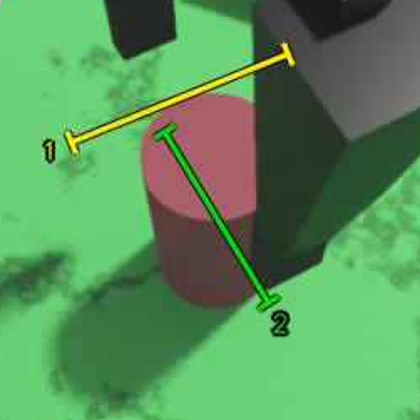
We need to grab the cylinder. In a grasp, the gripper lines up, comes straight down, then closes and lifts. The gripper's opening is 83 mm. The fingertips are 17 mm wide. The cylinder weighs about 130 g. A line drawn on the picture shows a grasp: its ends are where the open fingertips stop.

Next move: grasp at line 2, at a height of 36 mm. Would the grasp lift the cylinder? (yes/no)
yes
